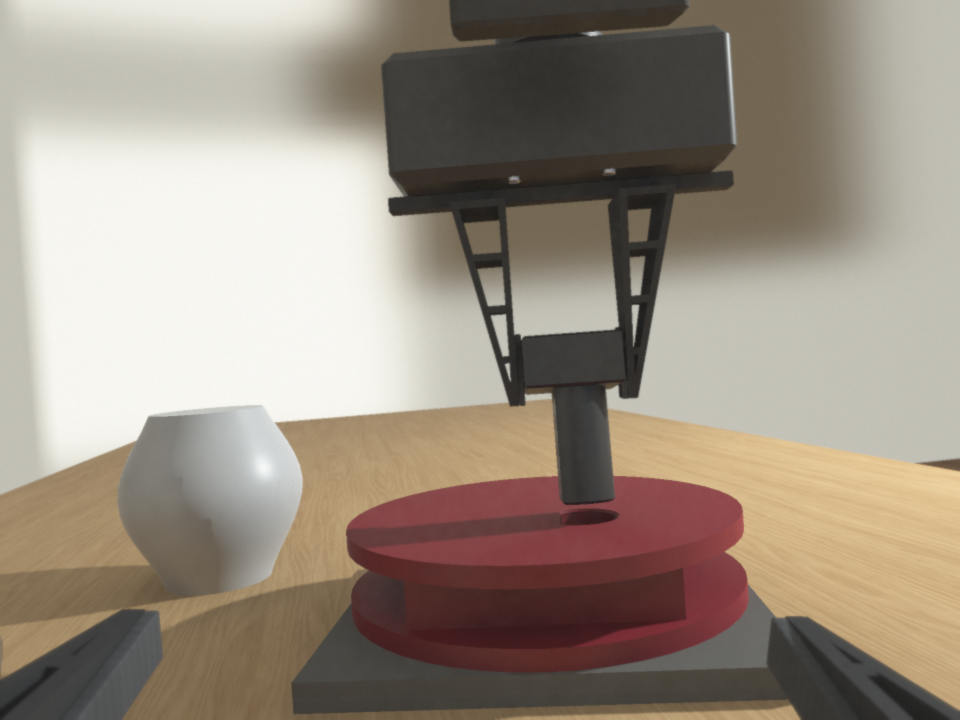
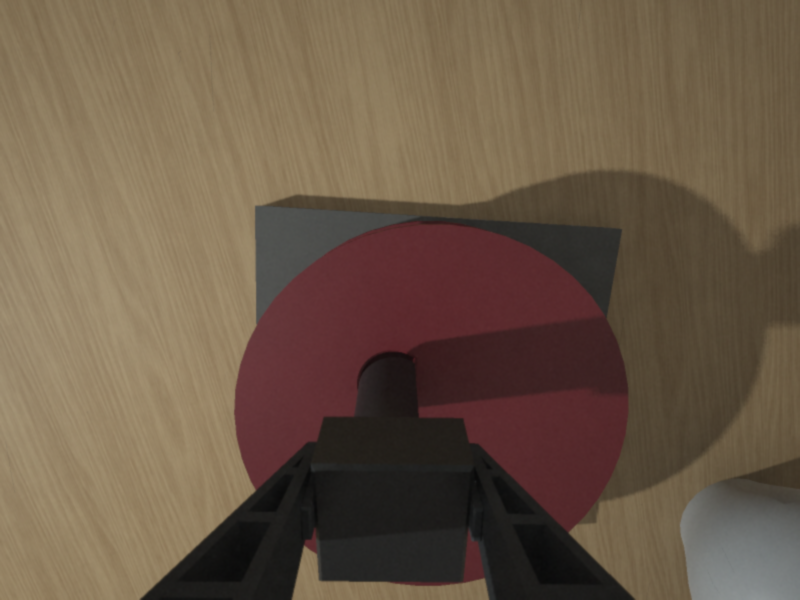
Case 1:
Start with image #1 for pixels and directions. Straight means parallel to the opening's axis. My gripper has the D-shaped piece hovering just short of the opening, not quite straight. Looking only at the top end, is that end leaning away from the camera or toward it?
Away from the camera.
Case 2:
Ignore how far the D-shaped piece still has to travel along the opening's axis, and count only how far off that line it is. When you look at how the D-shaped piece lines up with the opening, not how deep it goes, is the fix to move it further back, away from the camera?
Yes
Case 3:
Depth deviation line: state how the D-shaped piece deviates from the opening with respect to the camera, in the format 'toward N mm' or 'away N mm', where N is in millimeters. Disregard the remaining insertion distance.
toward 1.5 mm
